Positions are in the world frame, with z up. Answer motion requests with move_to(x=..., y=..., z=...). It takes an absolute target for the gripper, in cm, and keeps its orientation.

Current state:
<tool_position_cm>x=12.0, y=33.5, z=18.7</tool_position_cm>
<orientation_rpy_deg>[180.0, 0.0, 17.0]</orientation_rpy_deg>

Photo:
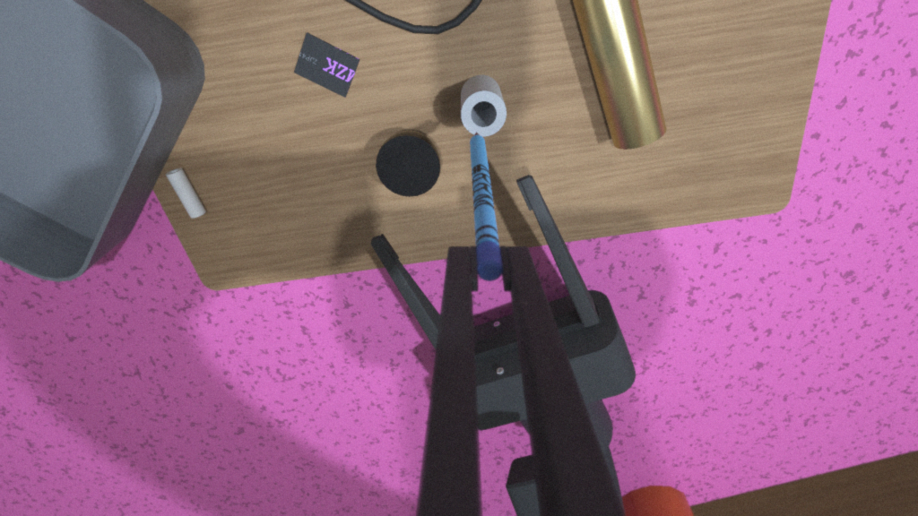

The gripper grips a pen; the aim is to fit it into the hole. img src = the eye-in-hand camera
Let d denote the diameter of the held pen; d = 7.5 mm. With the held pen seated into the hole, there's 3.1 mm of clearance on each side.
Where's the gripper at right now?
x=12.0, y=33.5, z=18.7
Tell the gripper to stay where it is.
move_to(x=12.0, y=33.5, z=18.7)
